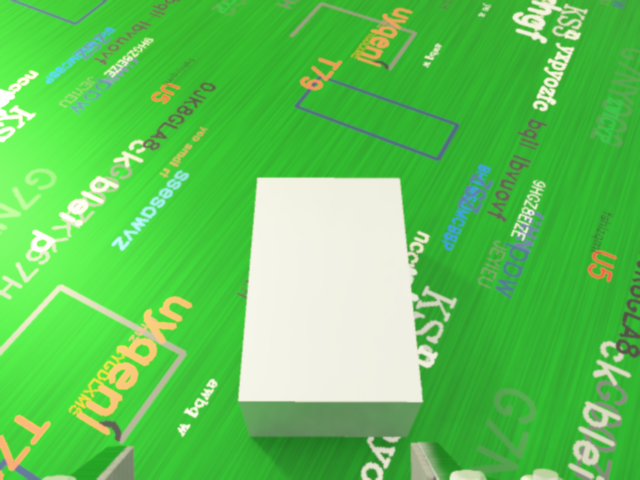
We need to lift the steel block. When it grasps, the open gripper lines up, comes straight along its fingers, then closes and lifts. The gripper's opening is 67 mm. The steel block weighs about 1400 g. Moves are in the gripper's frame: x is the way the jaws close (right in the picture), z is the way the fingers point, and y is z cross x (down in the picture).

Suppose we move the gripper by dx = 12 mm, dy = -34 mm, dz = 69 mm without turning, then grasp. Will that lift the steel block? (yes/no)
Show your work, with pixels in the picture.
Open fingertips: [227, 304] and [411, 302]
Their height above the table: 23 mm
Way in: clear.
The fingers overlap it by 21 mm from their tips.
Width at the pads: 56 mm
Once gripped, the pads press on it head-on.
Weight: about 1400 g
Center of mass: [328, 300]
The pads can hold that.
Answer: yes

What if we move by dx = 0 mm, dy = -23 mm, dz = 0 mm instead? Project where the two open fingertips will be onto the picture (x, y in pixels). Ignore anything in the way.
[134, 379] and [410, 376]

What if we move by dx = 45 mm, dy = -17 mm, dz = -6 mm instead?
[319, 411] and [606, 408]
